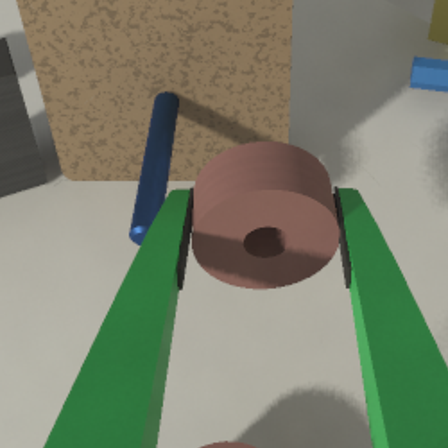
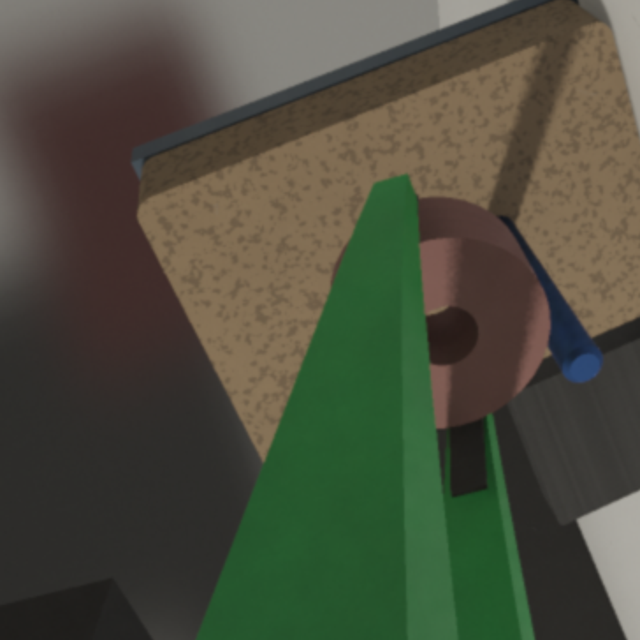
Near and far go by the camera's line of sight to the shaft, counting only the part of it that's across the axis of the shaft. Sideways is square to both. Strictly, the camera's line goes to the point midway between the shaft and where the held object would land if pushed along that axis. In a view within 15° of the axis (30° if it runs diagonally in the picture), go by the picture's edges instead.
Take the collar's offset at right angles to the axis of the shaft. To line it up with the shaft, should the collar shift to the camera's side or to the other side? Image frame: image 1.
the other side
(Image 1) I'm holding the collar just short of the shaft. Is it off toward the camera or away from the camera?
It's off toward the camera.
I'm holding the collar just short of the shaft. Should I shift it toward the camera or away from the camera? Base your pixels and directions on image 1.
I should shift it away from the camera.
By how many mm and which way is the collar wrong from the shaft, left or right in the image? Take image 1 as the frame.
28.8 mm right
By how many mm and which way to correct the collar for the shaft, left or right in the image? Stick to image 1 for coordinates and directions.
28.8 mm left
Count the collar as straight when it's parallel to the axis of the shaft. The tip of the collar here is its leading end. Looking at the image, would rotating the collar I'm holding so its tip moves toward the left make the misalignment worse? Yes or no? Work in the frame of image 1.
Yes
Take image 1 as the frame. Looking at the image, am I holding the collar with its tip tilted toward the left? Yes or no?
Yes
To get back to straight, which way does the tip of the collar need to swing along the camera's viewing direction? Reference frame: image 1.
Toward the camera
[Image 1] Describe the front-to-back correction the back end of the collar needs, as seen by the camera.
Leaning away from the camera
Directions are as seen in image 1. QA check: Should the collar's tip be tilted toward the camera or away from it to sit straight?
The tip should be tilted 3° toward the camera.
